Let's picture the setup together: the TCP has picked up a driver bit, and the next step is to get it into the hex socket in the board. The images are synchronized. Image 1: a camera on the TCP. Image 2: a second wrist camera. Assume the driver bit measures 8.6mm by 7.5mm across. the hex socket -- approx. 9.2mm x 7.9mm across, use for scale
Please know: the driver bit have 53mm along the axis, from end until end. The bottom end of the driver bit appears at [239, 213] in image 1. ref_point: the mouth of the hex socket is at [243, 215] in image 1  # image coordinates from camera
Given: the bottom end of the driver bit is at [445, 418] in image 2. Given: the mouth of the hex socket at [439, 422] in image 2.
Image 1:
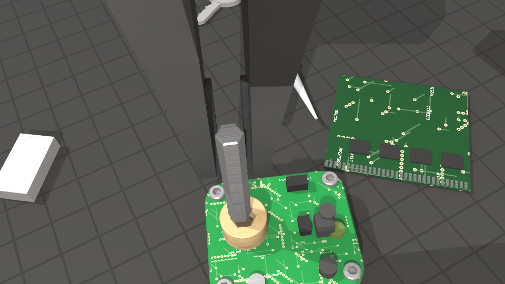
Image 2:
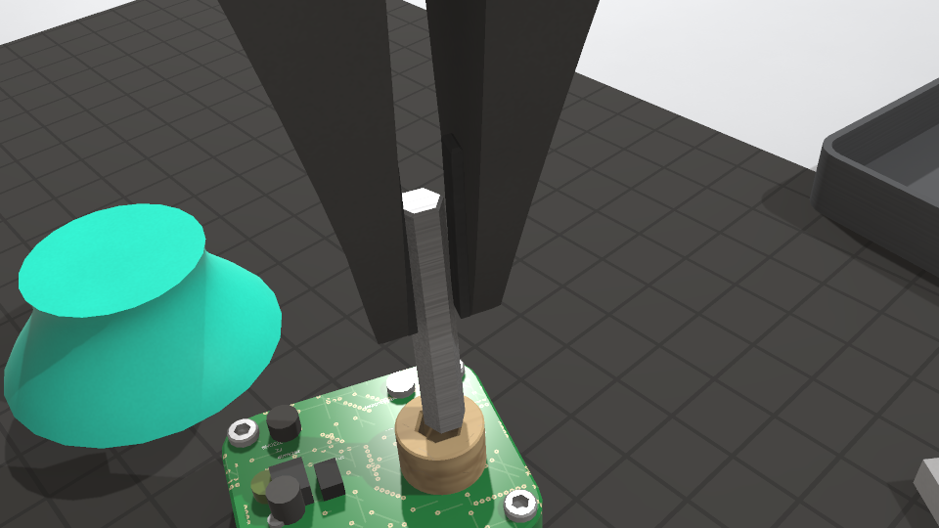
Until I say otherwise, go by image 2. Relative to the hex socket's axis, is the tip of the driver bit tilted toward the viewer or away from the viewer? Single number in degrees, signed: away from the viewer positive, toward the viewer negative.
-1
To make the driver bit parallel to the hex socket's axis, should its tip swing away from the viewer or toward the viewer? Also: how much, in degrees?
1° away
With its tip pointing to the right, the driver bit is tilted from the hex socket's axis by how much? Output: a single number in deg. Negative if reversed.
1
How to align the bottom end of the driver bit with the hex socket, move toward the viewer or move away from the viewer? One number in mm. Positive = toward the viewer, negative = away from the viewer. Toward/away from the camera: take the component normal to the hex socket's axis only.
-0.2
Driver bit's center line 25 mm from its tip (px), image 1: [235, 180]
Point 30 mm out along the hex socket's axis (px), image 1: [237, 174]
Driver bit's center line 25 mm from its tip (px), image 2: [433, 326]
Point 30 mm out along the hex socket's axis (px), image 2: [427, 312]
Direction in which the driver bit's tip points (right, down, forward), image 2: [0.07, 0.78, 0.62]
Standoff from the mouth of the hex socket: 1.2 mm
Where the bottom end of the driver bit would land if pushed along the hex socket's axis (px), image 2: [445, 423]
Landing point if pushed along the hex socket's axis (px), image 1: [240, 215]
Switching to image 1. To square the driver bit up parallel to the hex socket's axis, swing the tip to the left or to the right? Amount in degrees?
1° right
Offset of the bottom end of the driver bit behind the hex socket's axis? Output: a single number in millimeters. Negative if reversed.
0.5
